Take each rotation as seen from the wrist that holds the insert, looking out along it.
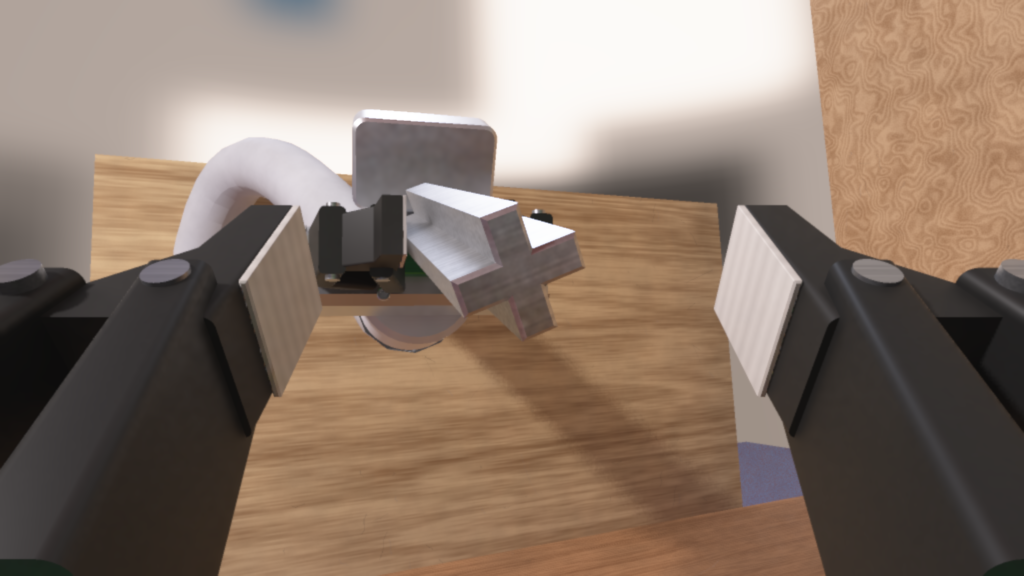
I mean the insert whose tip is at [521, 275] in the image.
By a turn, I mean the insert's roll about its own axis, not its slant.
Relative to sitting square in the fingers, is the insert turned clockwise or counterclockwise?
Clockwise
